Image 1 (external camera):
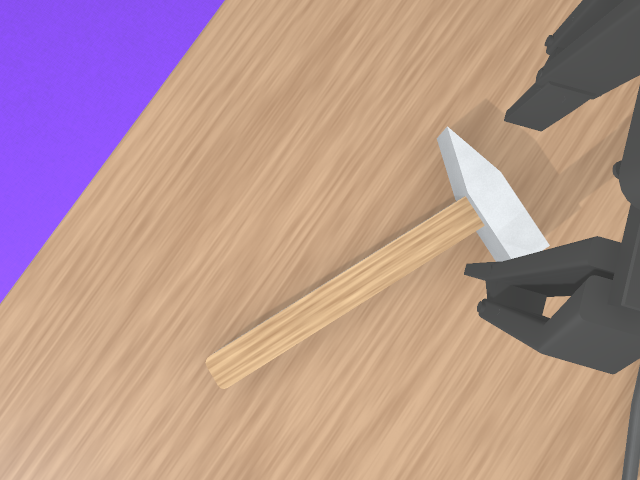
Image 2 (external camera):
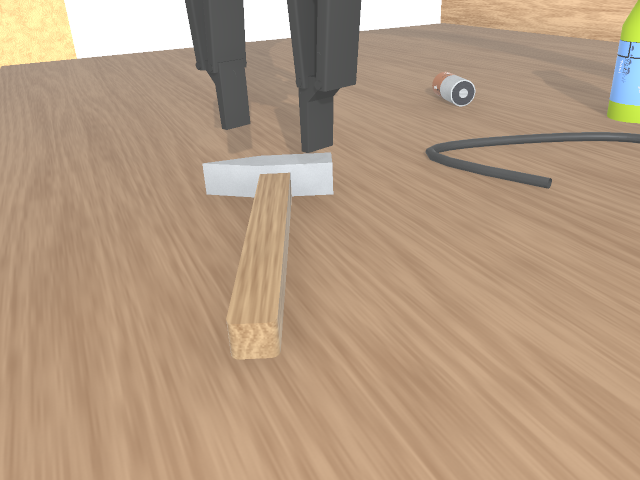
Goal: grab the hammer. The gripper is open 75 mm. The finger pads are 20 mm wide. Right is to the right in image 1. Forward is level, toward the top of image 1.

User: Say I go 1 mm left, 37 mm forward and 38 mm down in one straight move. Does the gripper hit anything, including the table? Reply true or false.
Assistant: true
